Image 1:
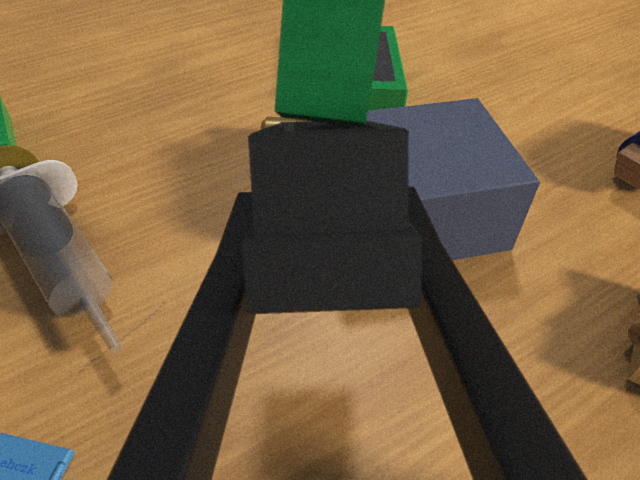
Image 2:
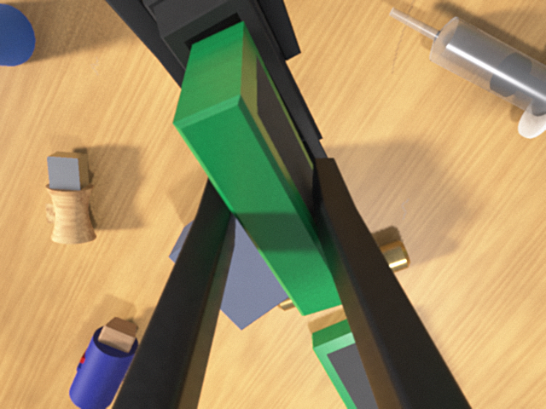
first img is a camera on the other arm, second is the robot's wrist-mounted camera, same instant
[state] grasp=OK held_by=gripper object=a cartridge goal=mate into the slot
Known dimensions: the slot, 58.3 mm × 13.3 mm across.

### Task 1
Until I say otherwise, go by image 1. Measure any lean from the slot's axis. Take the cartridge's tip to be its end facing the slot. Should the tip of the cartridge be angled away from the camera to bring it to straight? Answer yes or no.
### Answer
no

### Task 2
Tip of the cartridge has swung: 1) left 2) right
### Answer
1
